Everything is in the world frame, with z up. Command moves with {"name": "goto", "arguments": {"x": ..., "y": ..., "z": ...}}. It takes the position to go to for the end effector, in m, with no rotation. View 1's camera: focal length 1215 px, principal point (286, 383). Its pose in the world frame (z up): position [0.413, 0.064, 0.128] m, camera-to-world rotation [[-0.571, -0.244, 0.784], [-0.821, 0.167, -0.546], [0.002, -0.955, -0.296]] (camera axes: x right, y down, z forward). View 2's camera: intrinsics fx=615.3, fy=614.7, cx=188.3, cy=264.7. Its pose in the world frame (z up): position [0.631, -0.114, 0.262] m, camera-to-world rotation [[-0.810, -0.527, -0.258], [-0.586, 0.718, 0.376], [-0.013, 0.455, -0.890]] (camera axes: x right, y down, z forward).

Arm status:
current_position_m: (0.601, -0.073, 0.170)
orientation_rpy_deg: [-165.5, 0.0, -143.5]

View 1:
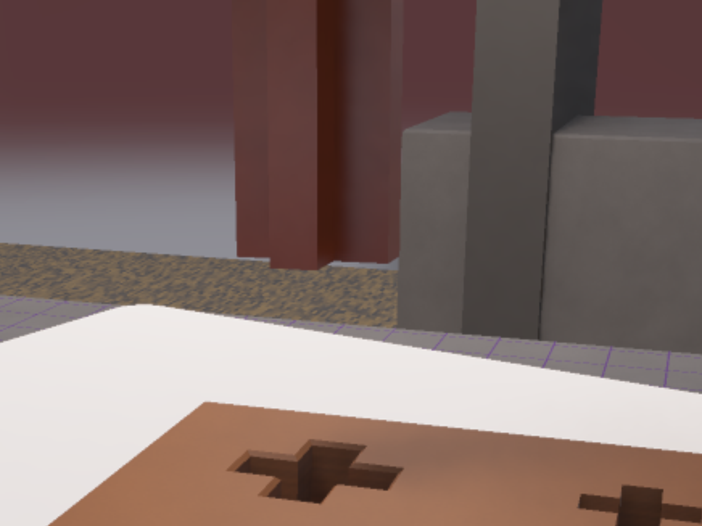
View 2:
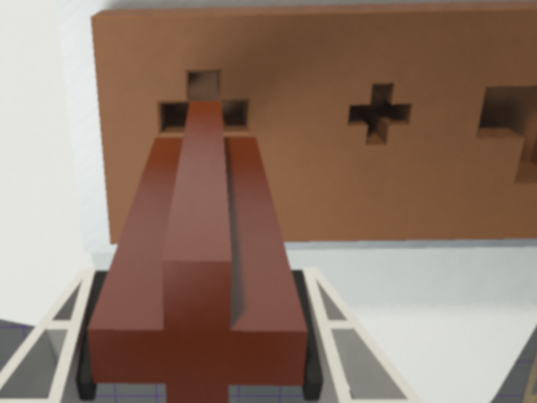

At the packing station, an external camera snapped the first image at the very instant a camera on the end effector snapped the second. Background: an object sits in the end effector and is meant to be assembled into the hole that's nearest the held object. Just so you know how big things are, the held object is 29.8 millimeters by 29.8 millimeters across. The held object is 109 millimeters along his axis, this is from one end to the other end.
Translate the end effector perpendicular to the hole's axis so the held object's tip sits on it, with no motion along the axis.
{"name": "goto", "arguments": {"x": 0.601, "y": -0.073, "z": 0.170}}
